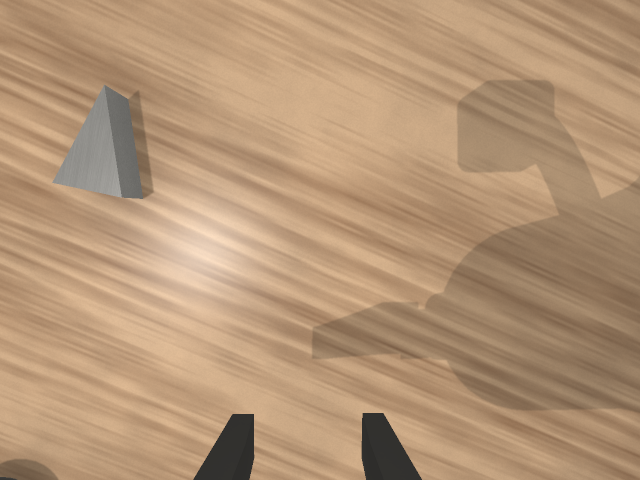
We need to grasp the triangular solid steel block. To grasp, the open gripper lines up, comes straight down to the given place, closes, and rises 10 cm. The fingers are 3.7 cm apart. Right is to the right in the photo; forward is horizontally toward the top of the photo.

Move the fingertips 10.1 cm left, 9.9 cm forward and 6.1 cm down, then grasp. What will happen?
It's held firmly, and lifts cleanly.
